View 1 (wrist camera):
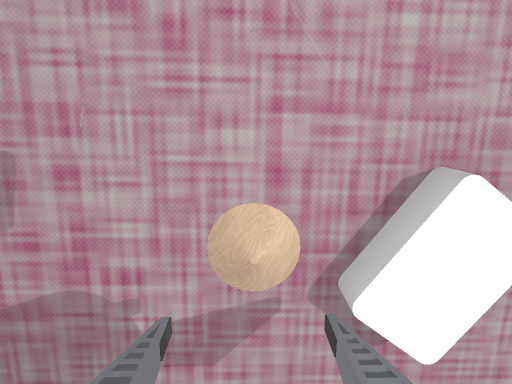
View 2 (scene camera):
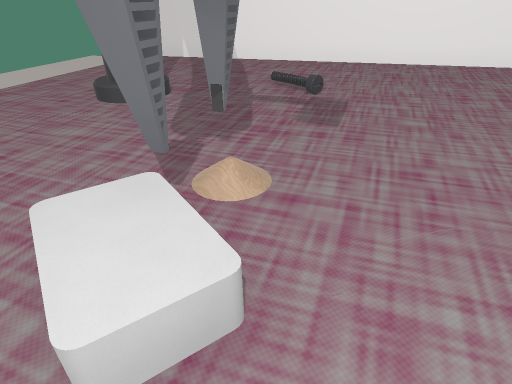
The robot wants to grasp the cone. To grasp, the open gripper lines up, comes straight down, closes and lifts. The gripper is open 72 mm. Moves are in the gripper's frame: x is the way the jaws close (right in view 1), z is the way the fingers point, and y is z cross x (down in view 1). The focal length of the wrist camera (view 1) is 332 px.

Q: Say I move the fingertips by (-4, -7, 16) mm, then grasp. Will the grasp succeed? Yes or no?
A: No

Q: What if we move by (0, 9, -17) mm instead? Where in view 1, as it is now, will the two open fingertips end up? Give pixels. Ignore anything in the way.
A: (163, 368) and (332, 364)

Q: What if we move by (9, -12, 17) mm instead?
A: (194, 283) and (334, 281)
